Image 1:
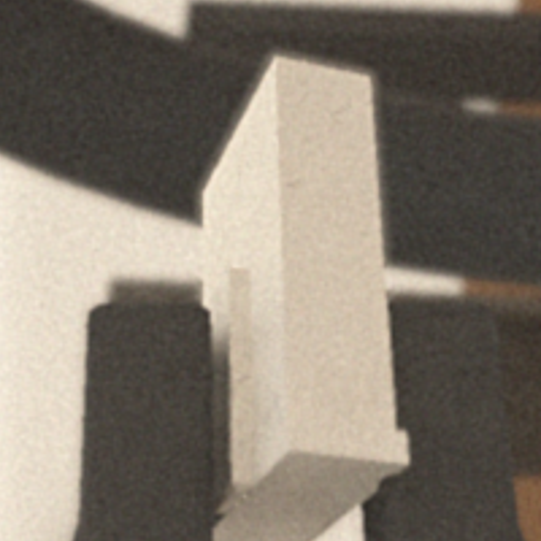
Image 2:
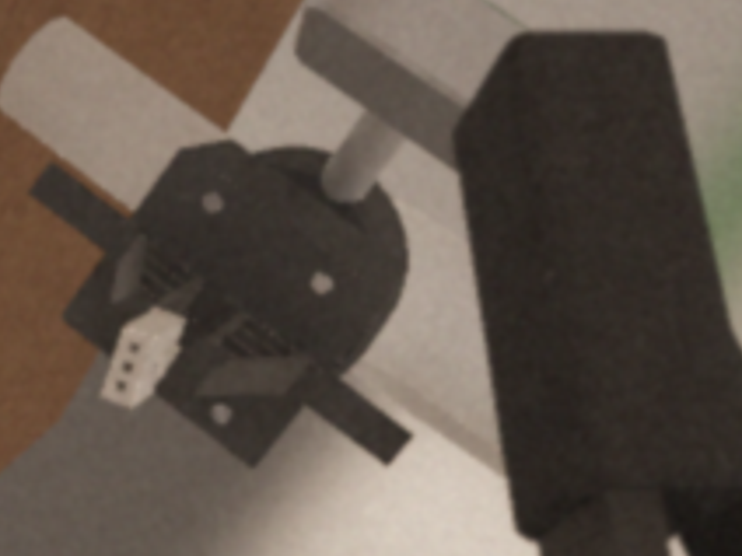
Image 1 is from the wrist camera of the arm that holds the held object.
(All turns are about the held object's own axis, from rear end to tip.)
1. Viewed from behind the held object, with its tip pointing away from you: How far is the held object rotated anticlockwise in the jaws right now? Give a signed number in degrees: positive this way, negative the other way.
-17

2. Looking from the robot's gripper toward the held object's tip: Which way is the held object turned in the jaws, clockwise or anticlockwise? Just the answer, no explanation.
clockwise

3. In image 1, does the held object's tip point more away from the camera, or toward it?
away

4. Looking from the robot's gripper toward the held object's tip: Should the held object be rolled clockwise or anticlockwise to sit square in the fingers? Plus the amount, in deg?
17° anticlockwise

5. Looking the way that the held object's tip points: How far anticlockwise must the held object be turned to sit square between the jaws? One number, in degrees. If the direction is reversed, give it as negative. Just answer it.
17
